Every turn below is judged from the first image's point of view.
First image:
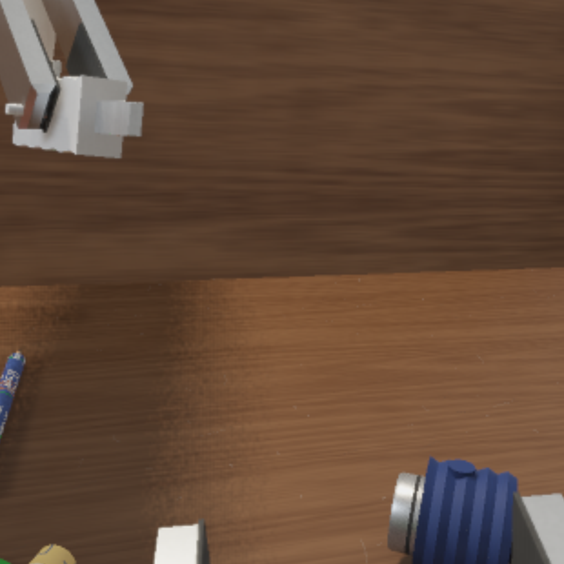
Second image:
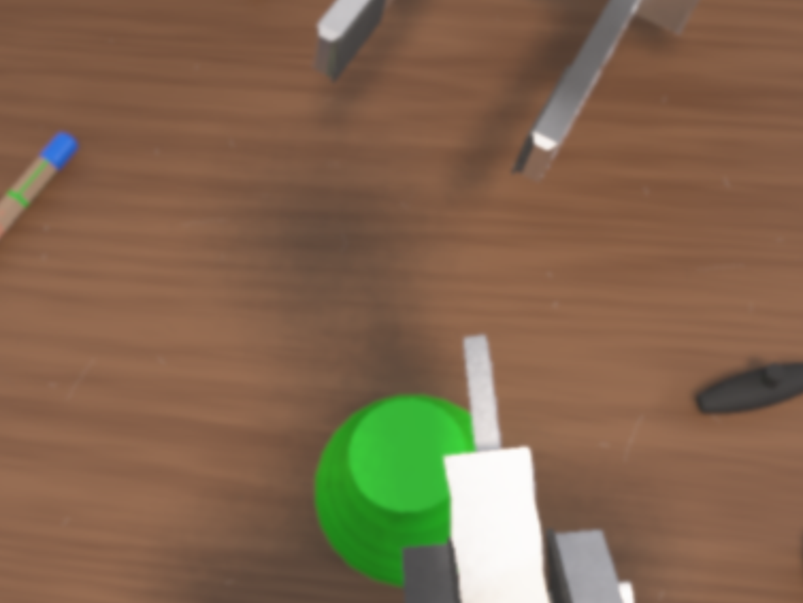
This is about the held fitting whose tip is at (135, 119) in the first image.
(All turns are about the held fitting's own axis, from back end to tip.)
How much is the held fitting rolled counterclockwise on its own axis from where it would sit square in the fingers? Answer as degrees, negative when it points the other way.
-6
